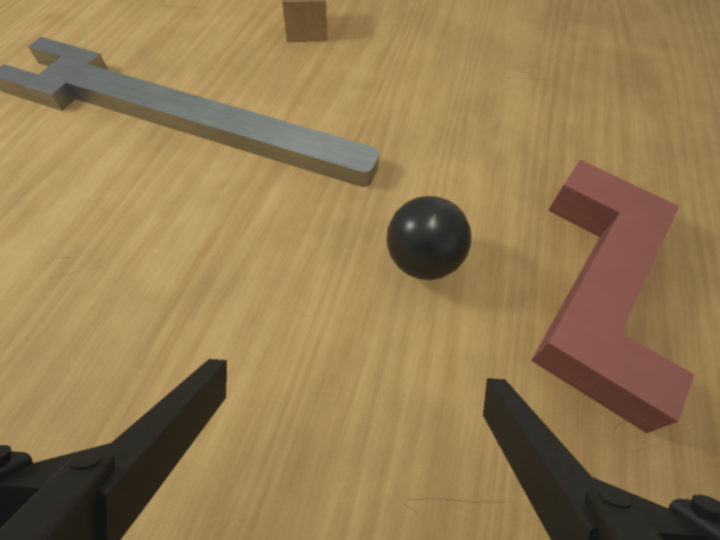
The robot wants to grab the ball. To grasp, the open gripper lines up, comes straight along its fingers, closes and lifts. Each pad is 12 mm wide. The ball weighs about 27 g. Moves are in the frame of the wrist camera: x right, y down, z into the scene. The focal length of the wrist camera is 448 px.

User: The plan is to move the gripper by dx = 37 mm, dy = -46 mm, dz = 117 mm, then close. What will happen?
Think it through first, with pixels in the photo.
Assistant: Open fingertips: (357, 243) and (493, 252)
Their height above the table: 9 mm
Way in: clear.
The fingers overlap it by 33 mm from their tips.
Width at the pads: 43 mm
Once gripped, the pads press on it head-on.
Weight: about 27 g
Center of mass: (428, 238)
The pads can hold that.
Answer: It's held firmly, and lifts cleanly.

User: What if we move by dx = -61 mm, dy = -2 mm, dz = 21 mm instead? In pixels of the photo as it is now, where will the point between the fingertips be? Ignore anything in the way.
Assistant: (174, 367)

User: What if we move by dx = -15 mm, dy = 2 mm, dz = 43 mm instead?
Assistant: (316, 364)

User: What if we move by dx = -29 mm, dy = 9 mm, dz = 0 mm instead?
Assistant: (254, 420)

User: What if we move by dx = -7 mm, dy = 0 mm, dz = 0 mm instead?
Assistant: (332, 388)

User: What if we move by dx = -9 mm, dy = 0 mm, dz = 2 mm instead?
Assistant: (323, 386)

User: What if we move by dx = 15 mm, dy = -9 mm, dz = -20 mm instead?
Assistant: (417, 371)

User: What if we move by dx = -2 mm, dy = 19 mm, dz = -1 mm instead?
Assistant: (348, 454)

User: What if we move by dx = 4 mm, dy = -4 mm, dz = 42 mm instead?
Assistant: (367, 348)
